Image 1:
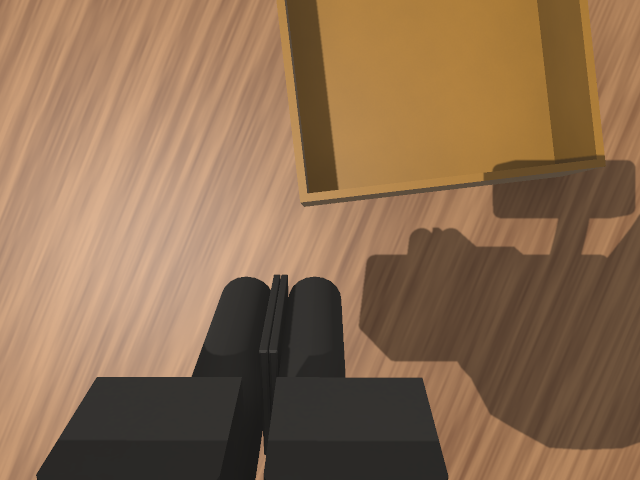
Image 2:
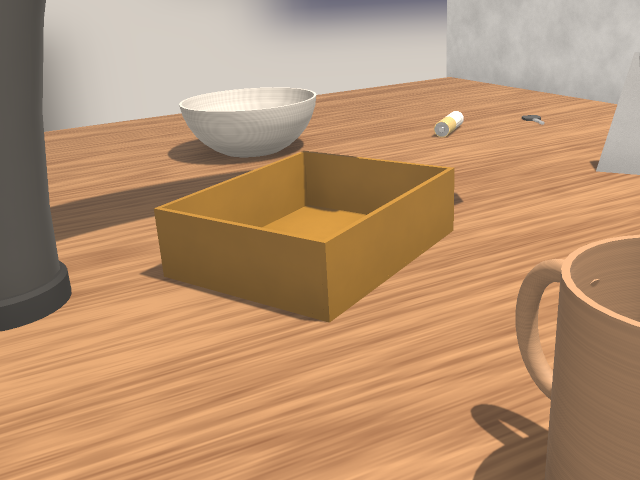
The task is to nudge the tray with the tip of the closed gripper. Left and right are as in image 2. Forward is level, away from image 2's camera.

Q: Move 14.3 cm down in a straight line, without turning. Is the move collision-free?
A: Yes.
